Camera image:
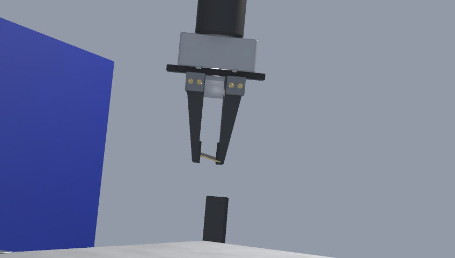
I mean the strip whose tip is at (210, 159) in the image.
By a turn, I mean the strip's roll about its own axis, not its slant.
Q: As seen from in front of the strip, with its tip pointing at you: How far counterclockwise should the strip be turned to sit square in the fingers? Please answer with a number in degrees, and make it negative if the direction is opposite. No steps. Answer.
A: 13
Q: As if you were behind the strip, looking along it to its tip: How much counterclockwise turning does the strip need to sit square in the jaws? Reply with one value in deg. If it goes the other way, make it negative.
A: -13
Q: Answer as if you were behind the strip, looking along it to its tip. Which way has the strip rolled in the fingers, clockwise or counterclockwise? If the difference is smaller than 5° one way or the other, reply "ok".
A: counterclockwise
